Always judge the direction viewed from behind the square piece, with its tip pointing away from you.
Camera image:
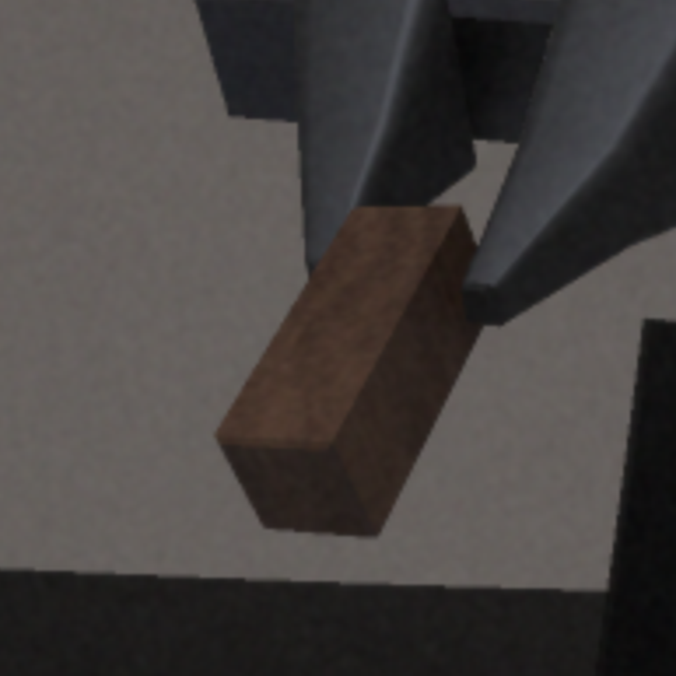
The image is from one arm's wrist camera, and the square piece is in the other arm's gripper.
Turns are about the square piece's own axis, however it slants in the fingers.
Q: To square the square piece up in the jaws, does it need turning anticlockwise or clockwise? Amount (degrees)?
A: 9.4° anticlockwise
